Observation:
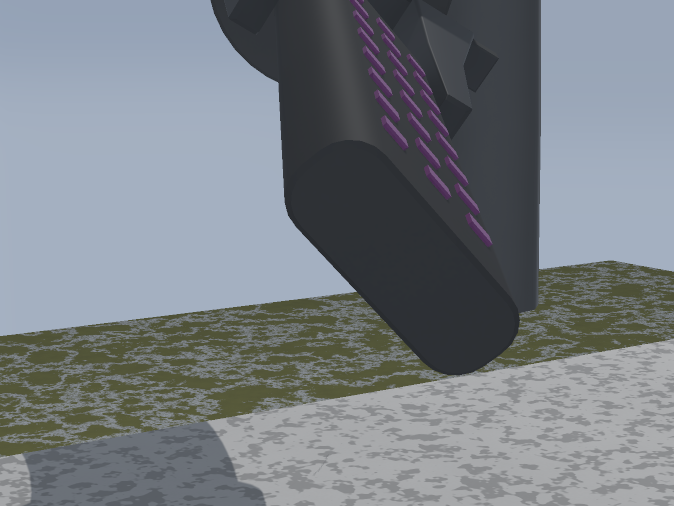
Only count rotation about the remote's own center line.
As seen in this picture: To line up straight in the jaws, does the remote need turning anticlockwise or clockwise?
anticlockwise
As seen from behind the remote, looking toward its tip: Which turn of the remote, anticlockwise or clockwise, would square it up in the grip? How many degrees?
clockwise, 18°
